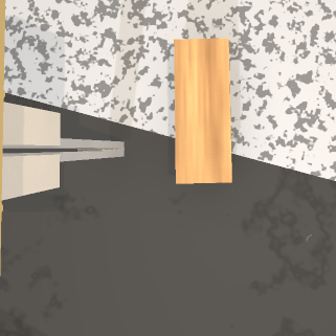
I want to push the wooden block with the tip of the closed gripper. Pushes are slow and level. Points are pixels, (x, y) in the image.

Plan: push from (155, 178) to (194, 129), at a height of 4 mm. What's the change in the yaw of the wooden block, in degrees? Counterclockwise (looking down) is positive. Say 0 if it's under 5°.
13
